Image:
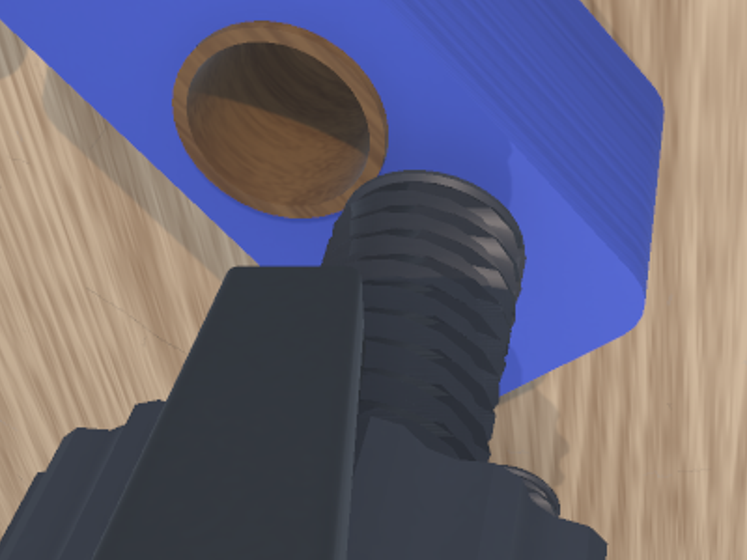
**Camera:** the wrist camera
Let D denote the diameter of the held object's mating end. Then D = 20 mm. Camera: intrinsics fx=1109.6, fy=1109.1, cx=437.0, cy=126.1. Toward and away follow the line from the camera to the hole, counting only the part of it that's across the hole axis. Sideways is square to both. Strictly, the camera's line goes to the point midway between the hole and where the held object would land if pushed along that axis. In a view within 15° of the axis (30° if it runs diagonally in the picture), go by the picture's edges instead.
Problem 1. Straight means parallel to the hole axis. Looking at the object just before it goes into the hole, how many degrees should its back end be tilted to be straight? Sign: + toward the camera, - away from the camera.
+6°
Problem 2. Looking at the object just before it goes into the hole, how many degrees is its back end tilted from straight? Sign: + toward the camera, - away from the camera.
-6°
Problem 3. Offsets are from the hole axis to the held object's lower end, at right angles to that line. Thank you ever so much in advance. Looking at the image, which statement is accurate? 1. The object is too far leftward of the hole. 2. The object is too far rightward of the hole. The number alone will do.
2
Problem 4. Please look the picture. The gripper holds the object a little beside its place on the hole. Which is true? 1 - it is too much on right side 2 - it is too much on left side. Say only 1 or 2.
1
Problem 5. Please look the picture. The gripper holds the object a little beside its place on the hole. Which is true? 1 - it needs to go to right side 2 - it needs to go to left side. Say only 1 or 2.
2
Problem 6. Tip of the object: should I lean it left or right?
Right.
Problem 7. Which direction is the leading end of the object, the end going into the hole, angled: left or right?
left
